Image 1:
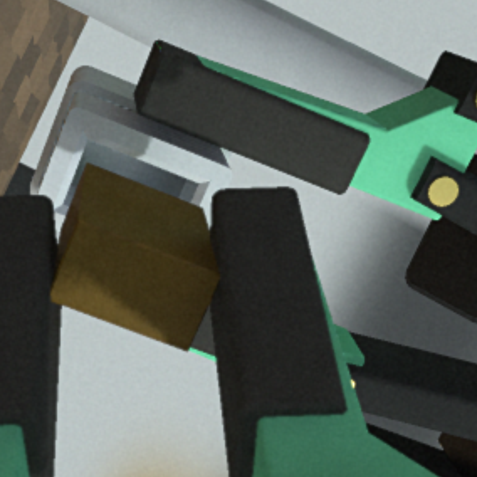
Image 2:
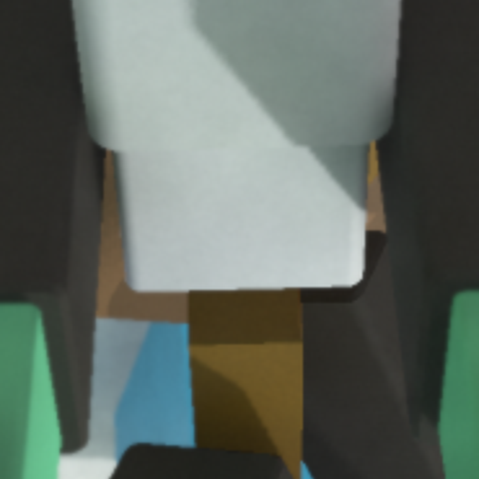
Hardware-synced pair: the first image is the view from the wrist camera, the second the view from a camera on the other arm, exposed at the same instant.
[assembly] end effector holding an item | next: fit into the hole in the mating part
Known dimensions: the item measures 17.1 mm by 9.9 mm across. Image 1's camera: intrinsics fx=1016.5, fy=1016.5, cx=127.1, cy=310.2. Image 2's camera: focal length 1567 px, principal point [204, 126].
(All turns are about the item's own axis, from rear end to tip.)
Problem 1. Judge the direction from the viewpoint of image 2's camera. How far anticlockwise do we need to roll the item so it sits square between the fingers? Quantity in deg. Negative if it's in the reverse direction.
-24
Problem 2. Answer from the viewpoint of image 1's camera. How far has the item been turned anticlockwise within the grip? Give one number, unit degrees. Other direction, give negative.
-24
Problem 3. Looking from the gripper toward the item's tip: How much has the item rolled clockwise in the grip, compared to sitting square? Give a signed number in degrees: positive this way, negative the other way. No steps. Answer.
24
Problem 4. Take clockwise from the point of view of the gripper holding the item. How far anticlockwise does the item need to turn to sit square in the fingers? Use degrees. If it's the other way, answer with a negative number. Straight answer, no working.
24
